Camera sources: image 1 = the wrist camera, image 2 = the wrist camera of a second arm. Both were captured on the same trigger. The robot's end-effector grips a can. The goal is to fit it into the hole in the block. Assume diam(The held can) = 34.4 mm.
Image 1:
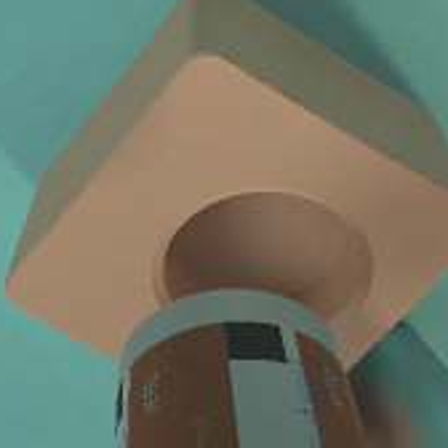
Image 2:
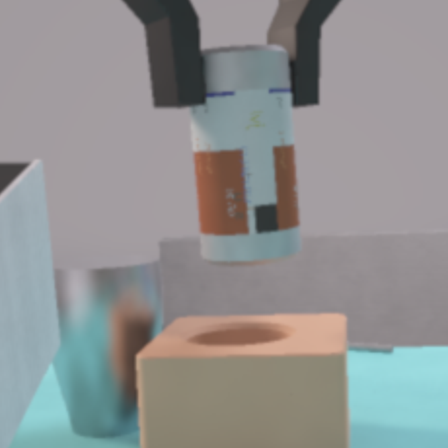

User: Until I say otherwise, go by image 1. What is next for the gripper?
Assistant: Tilt the can's rear end 3 degrees left, pivoting on its leading end. Shift the can 6.7 mm right. Then guide it straight in.
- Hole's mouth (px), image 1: (263, 277)
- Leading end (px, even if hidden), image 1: (228, 364)
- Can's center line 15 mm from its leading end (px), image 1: (236, 423)
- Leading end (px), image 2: (252, 258)
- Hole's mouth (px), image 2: (238, 333)
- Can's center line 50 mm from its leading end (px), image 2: (241, 113)
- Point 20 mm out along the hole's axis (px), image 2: (235, 275)
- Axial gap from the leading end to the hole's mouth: 25.4 mm
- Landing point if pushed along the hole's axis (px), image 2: (255, 330)
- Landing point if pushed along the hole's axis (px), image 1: (226, 278)
